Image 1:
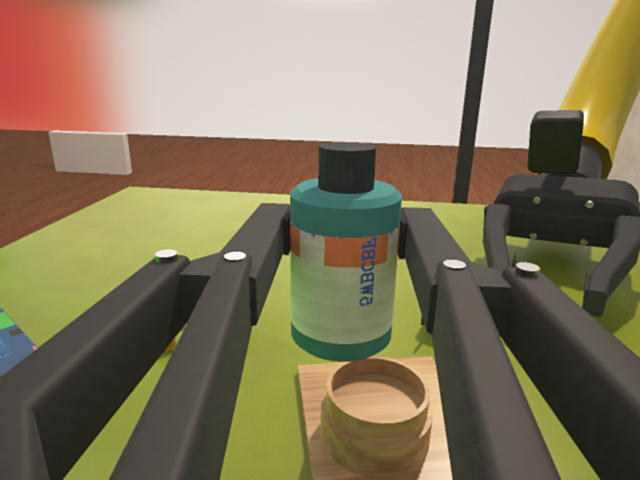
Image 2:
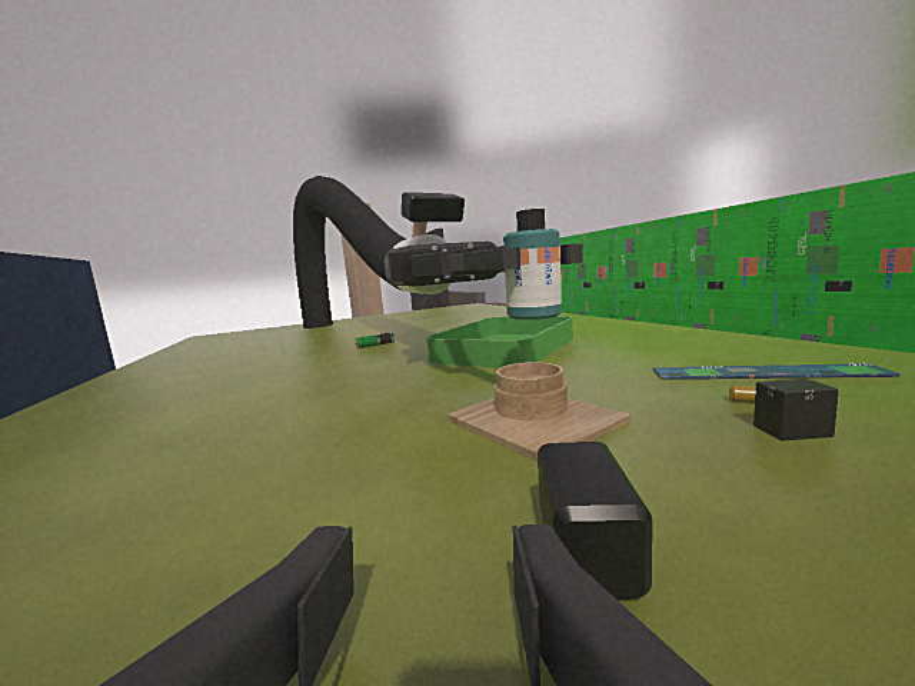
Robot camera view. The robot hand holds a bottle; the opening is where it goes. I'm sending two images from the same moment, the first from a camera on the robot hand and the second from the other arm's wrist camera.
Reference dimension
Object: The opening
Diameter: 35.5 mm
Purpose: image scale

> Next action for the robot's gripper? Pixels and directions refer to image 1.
Move the bottle 14 mm to the right and 14 mm away from the viewer. Then guide it straight in.
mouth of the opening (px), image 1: x=377, y=386
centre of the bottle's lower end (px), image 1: x=340, y=336
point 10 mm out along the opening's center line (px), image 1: x=379, y=364
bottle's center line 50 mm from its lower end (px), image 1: x=345, y=189
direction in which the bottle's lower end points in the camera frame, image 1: [-0.02, 0.94, 0.34]
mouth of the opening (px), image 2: x=529, y=370
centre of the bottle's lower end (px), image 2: x=533, y=316
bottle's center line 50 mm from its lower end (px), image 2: x=531, y=232
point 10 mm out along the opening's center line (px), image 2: x=528, y=353
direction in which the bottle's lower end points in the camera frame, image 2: [0.07, 0.98, 0.20]
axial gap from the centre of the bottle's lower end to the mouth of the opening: 30 mm
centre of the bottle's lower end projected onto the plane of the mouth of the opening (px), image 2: x=536, y=362
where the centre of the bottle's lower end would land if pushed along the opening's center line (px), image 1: x=338, y=408
